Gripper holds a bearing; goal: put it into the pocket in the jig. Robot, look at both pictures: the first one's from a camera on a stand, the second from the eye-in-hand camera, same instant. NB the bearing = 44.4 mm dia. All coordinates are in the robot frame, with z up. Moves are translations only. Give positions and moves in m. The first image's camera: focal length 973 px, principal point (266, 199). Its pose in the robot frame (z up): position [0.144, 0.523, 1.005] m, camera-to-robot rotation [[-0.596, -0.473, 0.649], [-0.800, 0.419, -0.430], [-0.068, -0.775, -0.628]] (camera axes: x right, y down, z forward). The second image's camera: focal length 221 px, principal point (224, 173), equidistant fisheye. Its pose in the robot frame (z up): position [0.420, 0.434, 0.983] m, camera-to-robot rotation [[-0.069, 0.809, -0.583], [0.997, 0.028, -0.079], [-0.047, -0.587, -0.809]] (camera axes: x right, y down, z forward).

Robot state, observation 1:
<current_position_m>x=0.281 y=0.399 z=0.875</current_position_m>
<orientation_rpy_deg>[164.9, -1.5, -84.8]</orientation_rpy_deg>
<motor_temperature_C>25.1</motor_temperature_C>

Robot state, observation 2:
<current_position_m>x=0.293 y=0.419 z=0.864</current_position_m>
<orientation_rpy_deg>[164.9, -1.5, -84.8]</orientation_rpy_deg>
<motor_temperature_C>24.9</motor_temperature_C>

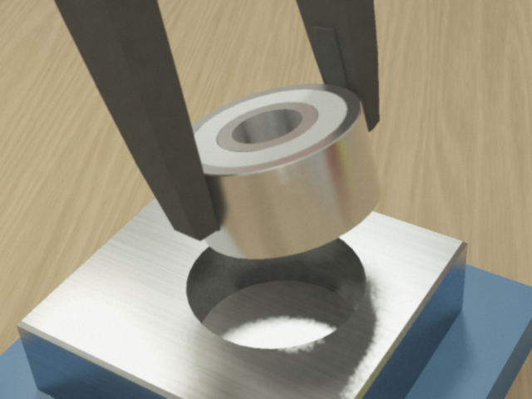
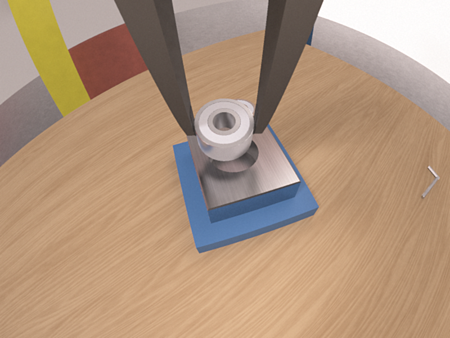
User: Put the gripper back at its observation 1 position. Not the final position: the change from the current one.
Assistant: x=-0.012 y=-0.020 z=0.011
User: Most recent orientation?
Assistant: [164.9, -1.5, -84.8]
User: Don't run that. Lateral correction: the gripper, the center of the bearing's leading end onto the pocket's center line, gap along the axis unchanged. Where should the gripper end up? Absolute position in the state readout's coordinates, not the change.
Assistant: x=0.292 y=0.426 z=0.864
